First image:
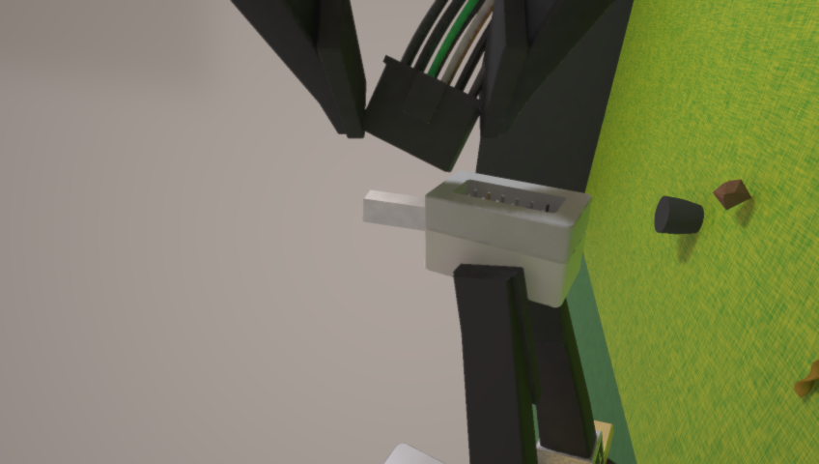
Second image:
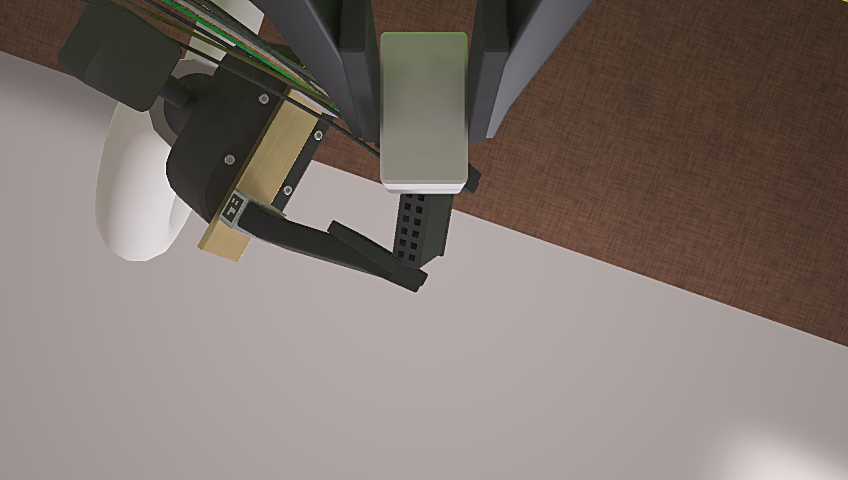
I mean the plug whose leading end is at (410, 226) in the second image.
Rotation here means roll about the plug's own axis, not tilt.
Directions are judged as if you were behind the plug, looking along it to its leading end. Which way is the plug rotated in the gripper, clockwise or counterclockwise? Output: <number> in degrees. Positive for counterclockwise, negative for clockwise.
-12

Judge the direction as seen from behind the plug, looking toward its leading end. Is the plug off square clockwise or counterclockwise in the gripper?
clockwise

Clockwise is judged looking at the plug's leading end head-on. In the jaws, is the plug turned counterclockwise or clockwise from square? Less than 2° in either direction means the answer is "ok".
counterclockwise
